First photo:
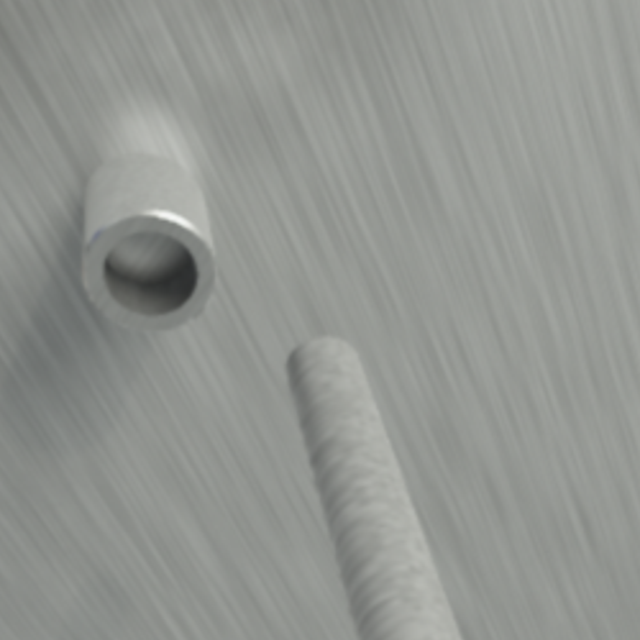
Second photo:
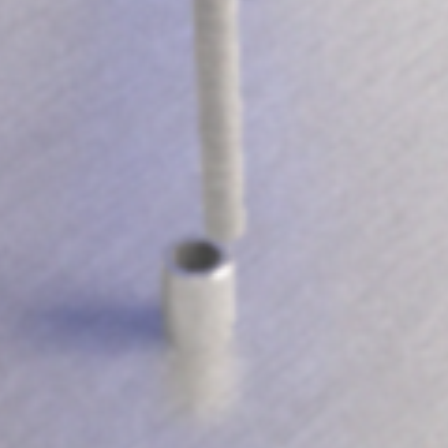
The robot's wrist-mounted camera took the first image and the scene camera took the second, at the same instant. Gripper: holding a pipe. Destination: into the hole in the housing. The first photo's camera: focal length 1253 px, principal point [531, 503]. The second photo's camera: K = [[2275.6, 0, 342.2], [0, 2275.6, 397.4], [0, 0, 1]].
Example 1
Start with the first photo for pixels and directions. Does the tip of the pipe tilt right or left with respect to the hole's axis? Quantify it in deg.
0°
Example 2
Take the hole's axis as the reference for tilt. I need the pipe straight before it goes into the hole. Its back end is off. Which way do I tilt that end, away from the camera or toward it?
Toward the camera.
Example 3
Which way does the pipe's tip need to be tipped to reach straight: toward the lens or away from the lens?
Away from the lens, by 3°.
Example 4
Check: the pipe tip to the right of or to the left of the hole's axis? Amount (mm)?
right, 19 mm
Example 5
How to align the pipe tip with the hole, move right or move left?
left
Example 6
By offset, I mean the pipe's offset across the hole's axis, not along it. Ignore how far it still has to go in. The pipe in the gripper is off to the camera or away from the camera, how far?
Away from the camera, 6 mm.
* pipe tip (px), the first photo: [322, 368]
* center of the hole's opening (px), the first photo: [151, 274]
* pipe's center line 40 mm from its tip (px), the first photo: [384, 562]
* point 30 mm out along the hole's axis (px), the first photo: [160, 376]
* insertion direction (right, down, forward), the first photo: [-0.28, -0.55, 0.79]
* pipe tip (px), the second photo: [223, 228]
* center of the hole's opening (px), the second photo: [196, 256]
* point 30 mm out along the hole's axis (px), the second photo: [195, 160]
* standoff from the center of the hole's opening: 25 mm
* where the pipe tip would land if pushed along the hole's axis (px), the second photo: [223, 307]
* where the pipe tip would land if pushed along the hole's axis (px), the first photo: [297, 289]
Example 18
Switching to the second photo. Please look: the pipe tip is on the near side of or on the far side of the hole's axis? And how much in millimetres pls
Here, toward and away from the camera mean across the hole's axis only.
near side, 19 mm
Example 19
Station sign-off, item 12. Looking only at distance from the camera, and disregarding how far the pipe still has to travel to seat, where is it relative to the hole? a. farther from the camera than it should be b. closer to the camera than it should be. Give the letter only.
b
